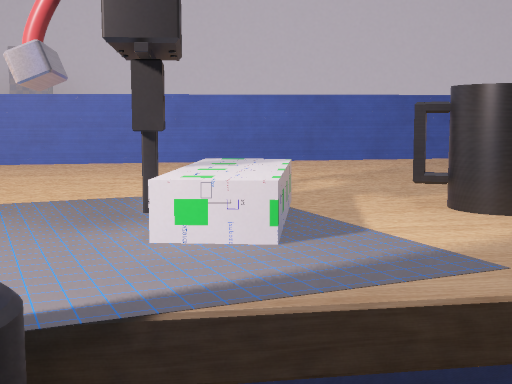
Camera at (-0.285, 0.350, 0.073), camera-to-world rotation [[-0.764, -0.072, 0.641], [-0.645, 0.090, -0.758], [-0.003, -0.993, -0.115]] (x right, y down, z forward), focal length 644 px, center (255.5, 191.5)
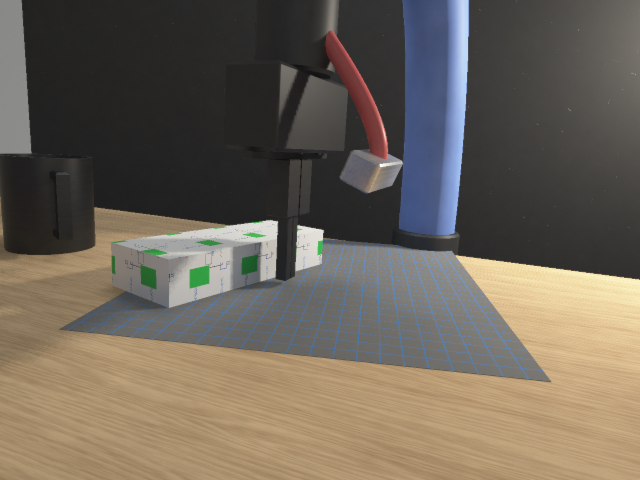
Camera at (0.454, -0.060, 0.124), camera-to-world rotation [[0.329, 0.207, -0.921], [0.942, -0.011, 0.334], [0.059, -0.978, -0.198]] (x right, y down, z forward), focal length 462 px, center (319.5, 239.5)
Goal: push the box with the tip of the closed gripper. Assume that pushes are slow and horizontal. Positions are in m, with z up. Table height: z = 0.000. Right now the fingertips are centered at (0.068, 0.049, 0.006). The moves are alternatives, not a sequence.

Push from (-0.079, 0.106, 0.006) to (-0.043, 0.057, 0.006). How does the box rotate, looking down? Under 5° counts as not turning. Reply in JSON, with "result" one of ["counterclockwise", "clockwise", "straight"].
{"result": "straight"}

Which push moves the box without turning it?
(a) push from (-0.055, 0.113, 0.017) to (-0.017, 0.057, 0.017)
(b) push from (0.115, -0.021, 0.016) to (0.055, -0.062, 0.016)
(a)

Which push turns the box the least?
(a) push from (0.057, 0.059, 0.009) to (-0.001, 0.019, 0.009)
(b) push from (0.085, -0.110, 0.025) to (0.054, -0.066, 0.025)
(b)

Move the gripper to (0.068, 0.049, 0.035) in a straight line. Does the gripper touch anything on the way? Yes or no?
No

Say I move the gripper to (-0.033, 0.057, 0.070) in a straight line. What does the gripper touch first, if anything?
The box

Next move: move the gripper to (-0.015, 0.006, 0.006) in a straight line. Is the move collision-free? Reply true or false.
false

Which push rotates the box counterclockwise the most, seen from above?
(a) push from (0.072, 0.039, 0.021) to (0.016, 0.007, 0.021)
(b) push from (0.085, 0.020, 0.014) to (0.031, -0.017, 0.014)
(a)
